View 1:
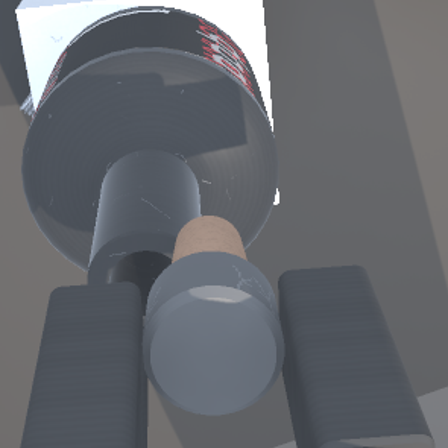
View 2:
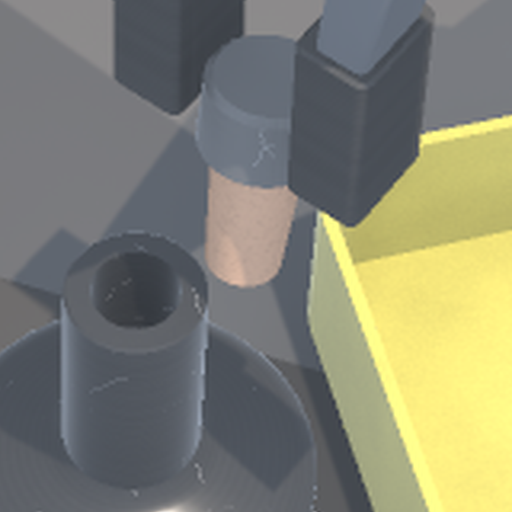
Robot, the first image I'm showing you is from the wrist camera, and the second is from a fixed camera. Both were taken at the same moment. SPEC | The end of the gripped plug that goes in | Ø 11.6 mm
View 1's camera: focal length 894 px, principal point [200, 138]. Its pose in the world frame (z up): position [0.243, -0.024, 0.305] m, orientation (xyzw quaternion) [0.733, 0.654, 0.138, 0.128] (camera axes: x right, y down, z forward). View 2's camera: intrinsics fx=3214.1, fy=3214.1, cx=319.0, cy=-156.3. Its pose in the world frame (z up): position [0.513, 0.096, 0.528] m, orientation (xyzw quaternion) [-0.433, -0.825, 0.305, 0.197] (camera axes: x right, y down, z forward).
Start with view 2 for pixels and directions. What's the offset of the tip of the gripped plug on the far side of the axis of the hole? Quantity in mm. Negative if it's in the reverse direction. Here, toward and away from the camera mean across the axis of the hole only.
1.7
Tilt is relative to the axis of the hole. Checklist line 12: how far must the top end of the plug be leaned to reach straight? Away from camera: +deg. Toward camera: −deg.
-6°
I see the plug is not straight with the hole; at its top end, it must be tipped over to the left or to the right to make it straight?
It must be tipped to the left.
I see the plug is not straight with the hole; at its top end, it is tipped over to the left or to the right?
It is tipped to the right.
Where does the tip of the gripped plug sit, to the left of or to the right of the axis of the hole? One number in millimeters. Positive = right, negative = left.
13.5
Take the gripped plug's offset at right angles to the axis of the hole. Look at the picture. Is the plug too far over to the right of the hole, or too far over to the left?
right
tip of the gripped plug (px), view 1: [208, 247]
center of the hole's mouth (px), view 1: [146, 283]
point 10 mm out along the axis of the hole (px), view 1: [145, 319]
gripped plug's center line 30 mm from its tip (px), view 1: [212, 343]
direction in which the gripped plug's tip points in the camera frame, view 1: [-0.01, -0.25, 0.97]
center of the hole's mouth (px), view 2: [135, 290]
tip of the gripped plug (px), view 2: [243, 257]
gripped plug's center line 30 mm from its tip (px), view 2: [268, 93]
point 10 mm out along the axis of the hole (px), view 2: [137, 245]
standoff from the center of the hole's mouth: 6.1 mm
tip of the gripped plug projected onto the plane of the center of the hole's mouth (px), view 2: [241, 284]
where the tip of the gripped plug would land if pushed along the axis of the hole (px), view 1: [207, 227]
